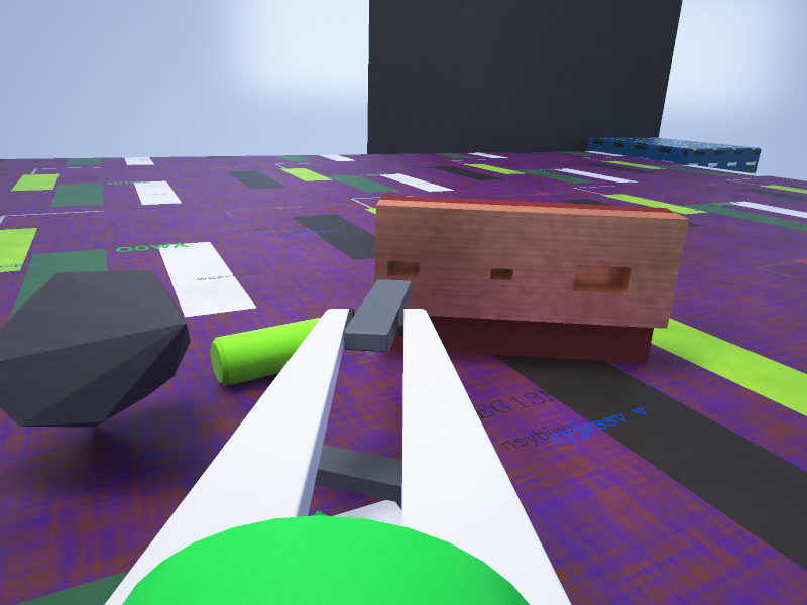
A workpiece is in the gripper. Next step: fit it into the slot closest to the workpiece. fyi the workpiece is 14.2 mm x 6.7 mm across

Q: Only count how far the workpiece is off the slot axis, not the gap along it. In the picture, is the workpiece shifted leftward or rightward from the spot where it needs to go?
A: It's shifted leftward.
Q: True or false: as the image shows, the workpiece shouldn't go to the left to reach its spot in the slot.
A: True
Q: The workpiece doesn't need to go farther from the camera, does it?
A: Yes, it does.
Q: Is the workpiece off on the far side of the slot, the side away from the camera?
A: No
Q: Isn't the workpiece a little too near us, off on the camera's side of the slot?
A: Yes
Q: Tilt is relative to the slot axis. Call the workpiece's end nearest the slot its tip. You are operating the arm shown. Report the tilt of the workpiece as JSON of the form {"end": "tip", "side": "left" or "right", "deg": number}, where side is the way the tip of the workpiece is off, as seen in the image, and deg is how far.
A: {"end": "tip", "side": "right", "deg": 4}
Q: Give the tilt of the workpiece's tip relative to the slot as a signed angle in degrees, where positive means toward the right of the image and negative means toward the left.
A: +4°
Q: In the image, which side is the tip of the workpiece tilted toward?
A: Right
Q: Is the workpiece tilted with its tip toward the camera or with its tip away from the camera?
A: It's tilted 2° with its tip away from the camera.
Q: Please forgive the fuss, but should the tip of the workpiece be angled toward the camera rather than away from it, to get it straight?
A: Yes
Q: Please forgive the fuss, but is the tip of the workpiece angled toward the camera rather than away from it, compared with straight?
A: No
